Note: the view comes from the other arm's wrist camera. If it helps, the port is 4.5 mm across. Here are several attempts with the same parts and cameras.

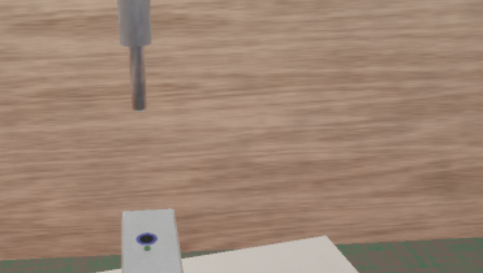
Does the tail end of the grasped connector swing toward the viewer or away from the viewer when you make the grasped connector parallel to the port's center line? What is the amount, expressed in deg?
Toward, 0.1 degrees
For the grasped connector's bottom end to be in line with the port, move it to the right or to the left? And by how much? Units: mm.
0.0 mm
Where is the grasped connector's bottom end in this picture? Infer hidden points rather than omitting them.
(139, 109)
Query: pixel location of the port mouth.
(146, 239)
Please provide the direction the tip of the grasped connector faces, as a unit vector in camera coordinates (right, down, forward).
[0.04, 0.89, 0.46]
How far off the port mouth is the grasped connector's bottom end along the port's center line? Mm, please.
41.7 mm

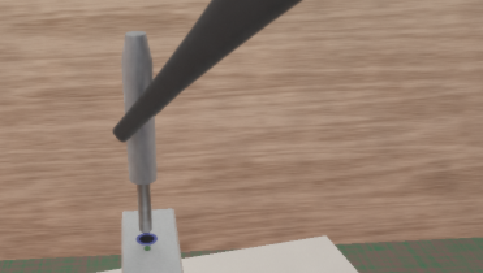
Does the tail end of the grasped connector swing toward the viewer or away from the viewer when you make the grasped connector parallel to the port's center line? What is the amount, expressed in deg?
Away, 0.1 degrees
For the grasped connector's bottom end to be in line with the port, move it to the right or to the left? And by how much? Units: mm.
Right, 0.1 mm
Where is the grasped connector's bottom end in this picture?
(145, 230)
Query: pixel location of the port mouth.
(146, 239)
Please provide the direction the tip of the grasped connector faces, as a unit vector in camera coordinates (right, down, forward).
[0.04, 0.88, 0.47]
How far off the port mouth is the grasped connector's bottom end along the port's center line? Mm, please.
2.9 mm

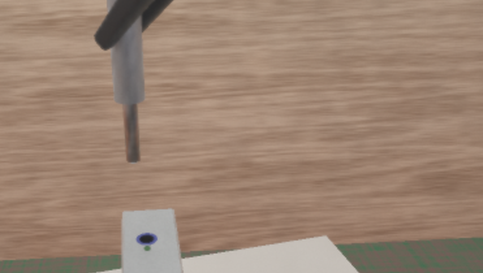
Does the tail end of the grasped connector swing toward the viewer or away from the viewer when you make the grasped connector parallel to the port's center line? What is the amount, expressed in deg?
0.0 degrees
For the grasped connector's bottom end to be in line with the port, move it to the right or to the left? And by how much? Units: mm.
Right, 2.4 mm
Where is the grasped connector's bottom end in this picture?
(133, 161)
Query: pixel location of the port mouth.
(146, 239)
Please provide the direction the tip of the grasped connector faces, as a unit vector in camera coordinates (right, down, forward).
[0.04, 0.88, 0.47]
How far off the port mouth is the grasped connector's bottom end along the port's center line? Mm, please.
28.0 mm

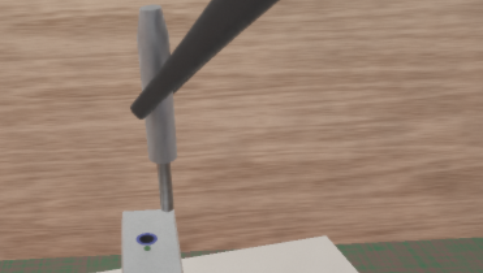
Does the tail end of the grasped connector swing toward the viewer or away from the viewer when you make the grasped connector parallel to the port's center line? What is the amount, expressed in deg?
Away, 3.2 degrees
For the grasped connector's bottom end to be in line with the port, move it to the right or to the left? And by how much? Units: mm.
Left, 6.6 mm
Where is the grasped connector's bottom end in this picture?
(167, 209)
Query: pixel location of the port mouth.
(146, 239)
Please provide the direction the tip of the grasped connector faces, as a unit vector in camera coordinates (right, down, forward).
[0.09, 0.85, 0.51]
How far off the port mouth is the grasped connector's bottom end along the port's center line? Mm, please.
9.8 mm
